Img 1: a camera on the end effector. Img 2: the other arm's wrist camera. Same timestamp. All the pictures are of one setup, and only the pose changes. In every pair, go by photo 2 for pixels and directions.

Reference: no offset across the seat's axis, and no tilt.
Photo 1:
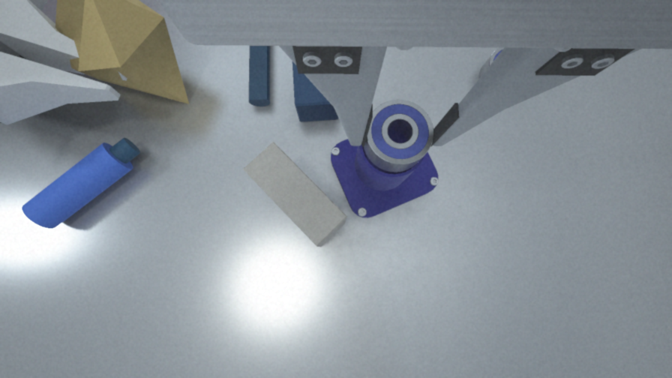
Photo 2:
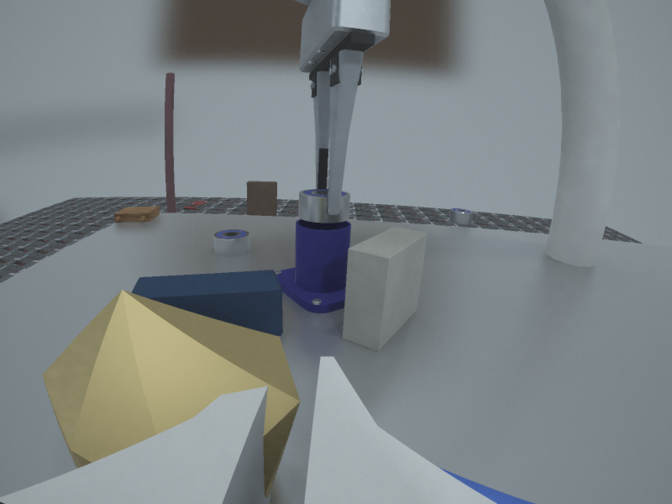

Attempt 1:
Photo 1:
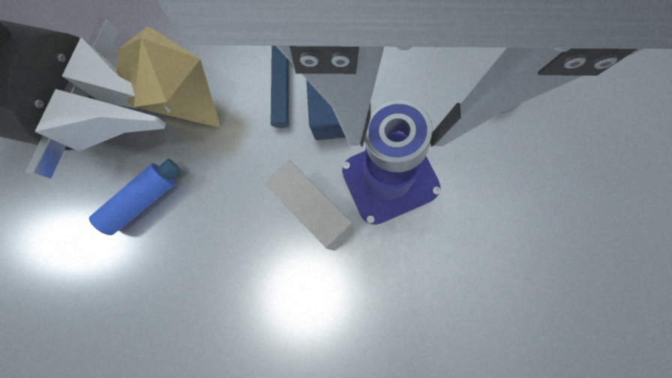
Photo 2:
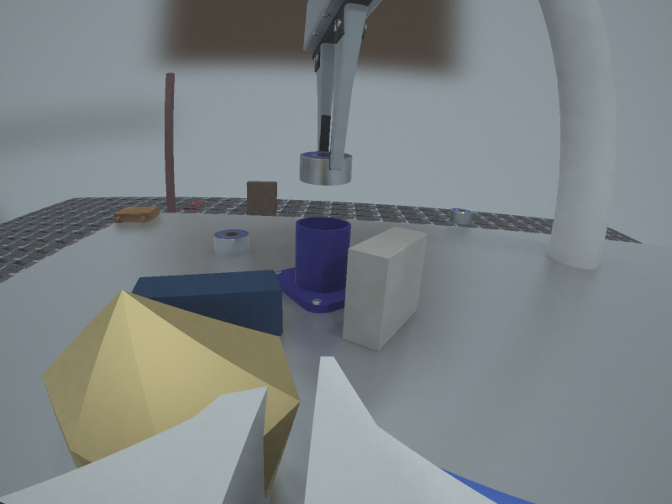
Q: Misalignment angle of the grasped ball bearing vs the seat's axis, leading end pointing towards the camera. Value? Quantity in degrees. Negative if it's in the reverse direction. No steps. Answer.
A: -6
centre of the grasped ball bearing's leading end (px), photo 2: [325, 179]
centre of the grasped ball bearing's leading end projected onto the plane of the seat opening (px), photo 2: [323, 223]
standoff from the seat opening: 29.5 mm
